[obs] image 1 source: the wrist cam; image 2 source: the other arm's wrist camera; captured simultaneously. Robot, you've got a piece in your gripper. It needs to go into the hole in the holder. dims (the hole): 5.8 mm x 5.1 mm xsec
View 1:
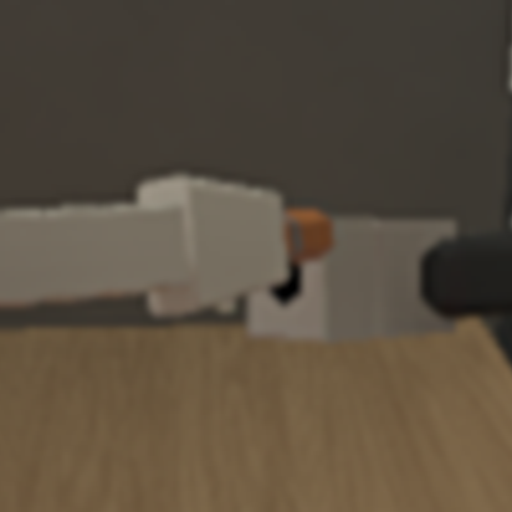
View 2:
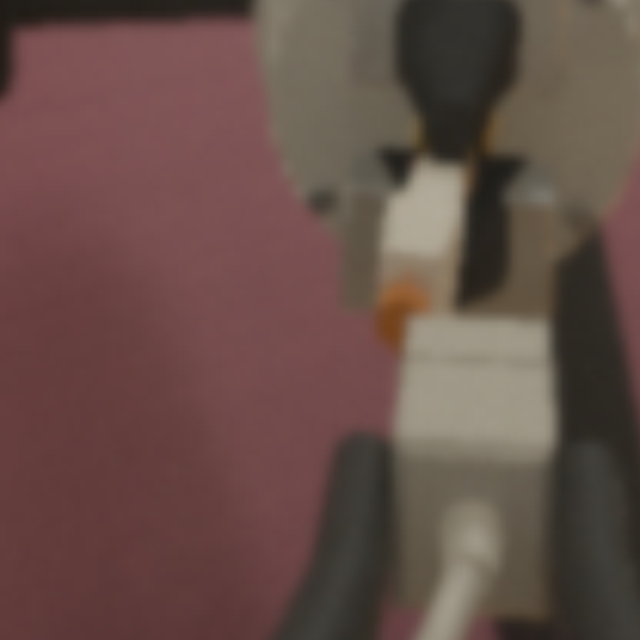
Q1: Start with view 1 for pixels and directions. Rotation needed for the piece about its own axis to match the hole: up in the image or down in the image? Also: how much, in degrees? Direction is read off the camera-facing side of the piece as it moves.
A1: down, 4.8 degrees

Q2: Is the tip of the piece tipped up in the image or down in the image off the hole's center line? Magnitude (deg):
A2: up, 3.7 degrees

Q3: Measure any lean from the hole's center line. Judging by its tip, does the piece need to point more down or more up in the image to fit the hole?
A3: down

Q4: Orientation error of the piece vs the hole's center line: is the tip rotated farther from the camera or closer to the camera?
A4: closer

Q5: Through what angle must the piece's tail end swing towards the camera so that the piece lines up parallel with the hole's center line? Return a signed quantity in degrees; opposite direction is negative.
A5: 2.7

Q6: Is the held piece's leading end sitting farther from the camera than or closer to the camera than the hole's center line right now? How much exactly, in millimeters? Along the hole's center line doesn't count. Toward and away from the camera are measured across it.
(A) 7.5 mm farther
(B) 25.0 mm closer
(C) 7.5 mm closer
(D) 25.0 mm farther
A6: C

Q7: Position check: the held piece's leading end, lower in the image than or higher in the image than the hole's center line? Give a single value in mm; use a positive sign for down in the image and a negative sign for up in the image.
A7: -4.8
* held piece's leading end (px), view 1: (318, 235)
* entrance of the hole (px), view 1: (284, 279)
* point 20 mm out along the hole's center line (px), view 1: (143, 282)
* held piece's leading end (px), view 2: (399, 325)
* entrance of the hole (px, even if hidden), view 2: (476, 391)
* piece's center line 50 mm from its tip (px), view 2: (441, 184)
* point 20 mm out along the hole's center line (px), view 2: (479, 303)
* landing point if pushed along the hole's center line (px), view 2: (398, 334)
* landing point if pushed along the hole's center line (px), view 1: (332, 235)

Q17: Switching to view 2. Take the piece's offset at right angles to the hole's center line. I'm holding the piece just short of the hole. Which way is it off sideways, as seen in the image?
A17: Left.

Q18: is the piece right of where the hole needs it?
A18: no

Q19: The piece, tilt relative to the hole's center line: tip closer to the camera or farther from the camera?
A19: closer

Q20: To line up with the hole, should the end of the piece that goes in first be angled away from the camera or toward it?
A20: away
